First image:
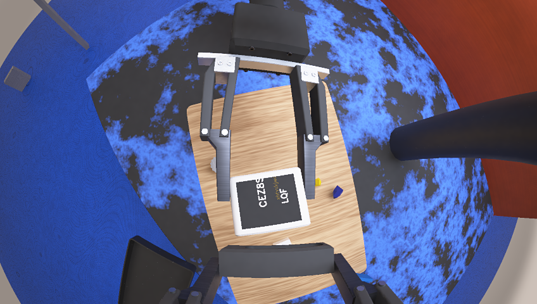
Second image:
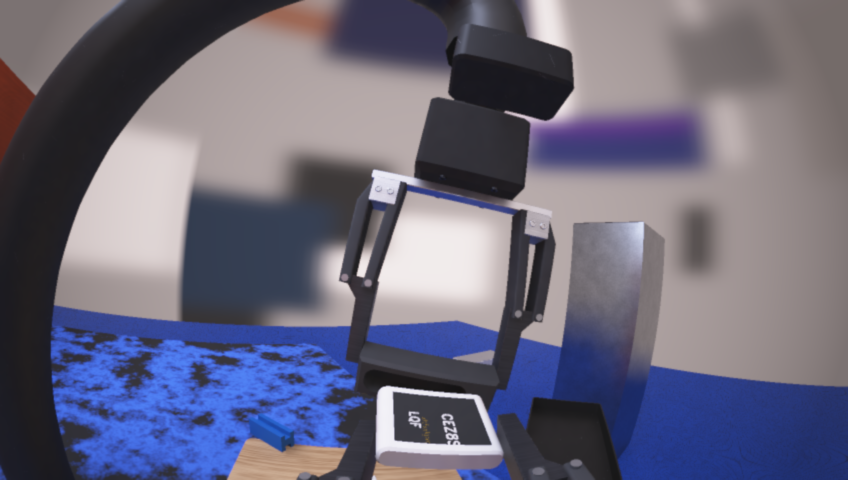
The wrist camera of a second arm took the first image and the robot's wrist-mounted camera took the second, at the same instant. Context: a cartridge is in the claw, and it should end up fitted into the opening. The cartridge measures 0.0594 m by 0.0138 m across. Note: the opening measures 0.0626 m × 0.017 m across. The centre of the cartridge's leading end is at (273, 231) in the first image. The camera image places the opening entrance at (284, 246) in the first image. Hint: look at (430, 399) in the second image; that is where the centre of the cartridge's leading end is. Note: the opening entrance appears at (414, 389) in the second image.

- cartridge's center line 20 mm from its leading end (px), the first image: (269, 206)
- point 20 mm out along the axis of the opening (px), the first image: (283, 222)
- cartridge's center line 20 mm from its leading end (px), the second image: (435, 423)
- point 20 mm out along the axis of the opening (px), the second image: (413, 410)
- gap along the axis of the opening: 13.2 mm
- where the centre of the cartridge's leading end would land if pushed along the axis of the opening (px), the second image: (430, 386)
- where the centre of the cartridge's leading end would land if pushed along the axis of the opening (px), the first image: (273, 247)
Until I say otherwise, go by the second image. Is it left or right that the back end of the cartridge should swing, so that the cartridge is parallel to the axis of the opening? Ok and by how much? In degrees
7 degrees left
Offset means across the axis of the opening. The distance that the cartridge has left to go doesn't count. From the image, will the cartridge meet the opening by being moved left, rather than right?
Yes
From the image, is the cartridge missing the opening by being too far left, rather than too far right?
No
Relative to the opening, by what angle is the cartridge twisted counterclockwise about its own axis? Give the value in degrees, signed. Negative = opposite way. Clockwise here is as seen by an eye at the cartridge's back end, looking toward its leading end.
0
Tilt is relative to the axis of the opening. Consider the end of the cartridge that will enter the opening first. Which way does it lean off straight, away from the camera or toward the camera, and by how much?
Toward the camera, 2°
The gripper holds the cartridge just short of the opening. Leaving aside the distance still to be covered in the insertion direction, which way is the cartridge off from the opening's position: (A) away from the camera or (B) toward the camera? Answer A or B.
B
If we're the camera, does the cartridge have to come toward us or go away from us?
away from us
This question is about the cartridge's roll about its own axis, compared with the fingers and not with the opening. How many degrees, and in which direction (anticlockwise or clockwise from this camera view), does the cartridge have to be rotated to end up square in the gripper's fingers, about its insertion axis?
15°, anticlockwise
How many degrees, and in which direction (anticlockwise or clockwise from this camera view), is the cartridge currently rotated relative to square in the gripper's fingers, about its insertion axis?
15°, clockwise
